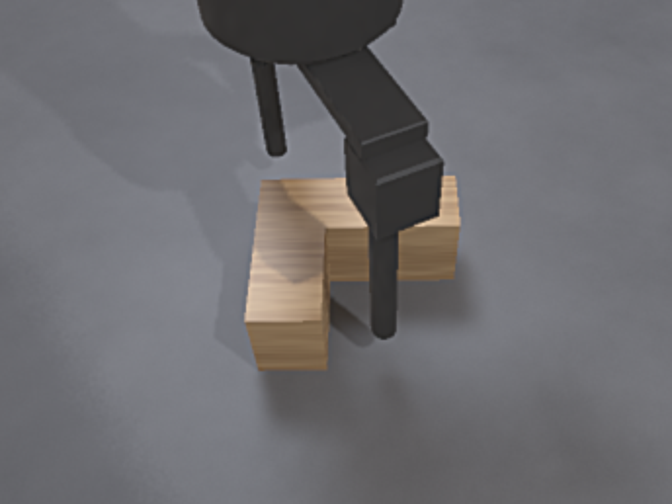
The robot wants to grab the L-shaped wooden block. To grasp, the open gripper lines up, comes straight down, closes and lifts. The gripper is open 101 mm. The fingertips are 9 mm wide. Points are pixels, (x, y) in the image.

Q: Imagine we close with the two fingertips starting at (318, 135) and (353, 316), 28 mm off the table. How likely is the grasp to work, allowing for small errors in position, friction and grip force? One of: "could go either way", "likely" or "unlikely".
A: unlikely
